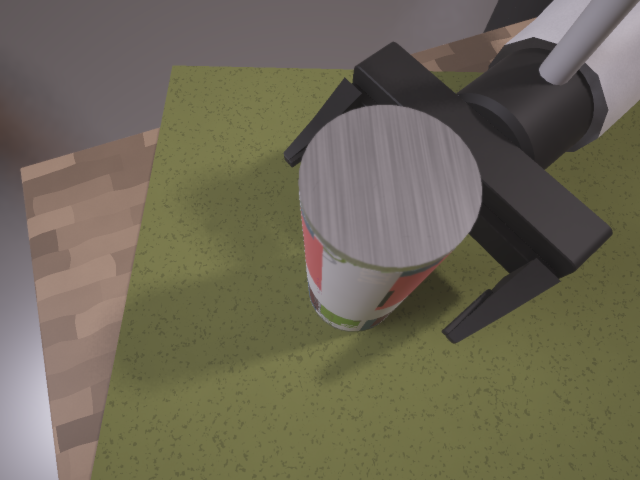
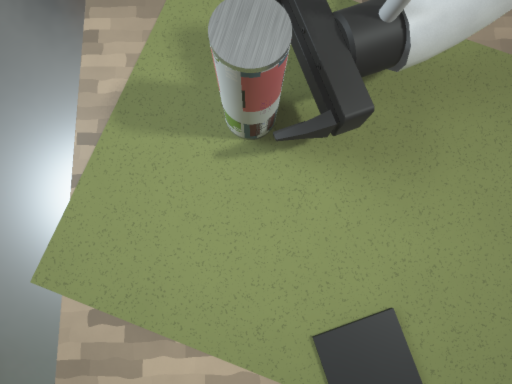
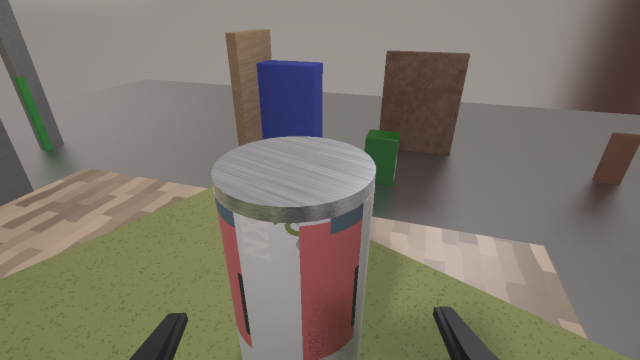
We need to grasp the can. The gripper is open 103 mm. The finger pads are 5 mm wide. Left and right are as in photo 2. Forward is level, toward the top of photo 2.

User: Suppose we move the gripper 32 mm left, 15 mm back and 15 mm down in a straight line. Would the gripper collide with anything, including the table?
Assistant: Yes.
